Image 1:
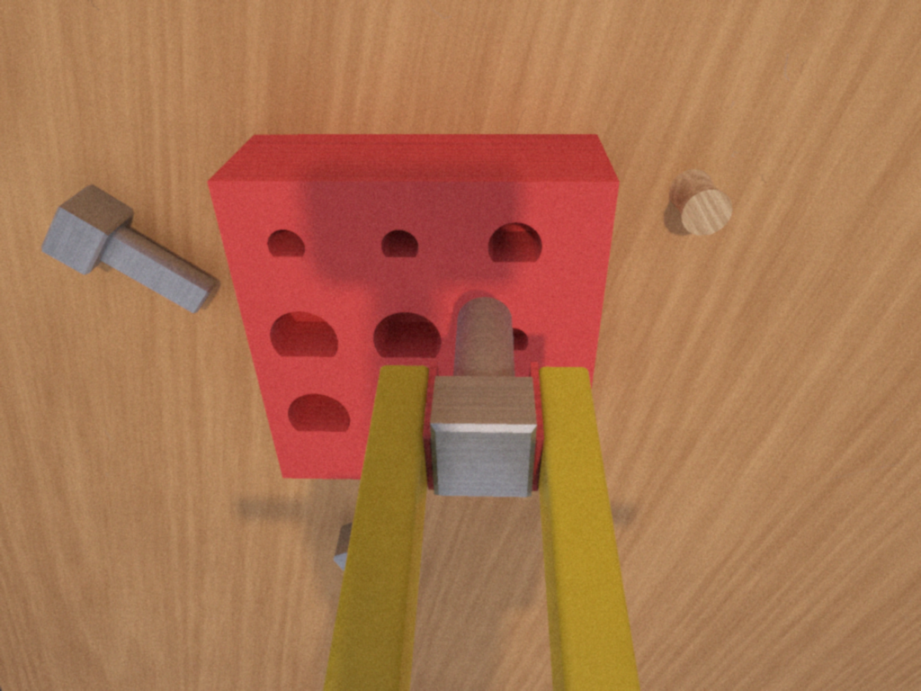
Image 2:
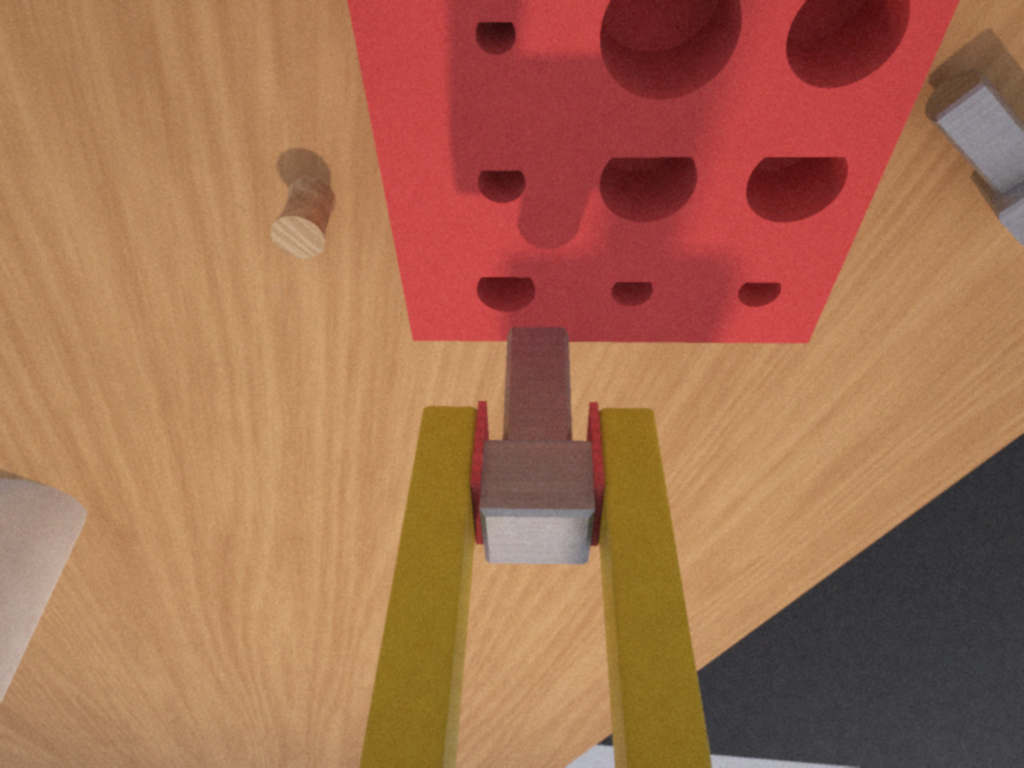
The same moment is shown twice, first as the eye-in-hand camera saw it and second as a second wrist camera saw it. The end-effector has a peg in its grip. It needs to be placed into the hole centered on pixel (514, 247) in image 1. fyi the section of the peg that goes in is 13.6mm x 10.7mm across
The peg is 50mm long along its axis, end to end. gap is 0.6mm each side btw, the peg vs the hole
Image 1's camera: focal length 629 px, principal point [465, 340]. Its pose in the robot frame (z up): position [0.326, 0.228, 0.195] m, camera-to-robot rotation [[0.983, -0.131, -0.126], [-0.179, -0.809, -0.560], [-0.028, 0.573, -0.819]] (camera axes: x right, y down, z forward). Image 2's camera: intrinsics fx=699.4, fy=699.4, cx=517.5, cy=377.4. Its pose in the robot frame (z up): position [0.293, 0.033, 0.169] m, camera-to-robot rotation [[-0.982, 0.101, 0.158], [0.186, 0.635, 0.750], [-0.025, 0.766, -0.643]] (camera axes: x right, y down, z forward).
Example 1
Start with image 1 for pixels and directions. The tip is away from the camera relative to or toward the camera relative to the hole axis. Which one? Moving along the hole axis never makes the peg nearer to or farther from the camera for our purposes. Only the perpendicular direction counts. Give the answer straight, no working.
Away

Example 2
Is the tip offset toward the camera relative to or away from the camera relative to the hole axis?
Away

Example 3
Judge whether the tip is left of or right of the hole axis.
Left

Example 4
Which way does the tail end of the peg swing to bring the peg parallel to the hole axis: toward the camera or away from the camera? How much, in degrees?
Toward, 1°

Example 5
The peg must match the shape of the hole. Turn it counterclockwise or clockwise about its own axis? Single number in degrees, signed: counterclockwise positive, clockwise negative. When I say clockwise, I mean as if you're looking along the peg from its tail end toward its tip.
0
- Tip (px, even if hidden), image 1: [484, 318]
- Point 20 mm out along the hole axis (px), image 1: [517, 284]
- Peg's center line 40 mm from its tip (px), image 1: [483, 429]
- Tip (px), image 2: [537, 336]
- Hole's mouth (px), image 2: [506, 290]
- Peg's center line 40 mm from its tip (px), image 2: [537, 494]
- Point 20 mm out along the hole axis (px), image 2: [502, 349]
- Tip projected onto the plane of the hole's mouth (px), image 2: [538, 266]
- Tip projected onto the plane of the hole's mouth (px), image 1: [485, 273]

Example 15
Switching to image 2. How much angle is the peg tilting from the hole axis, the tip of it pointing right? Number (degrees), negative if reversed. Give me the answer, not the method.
0
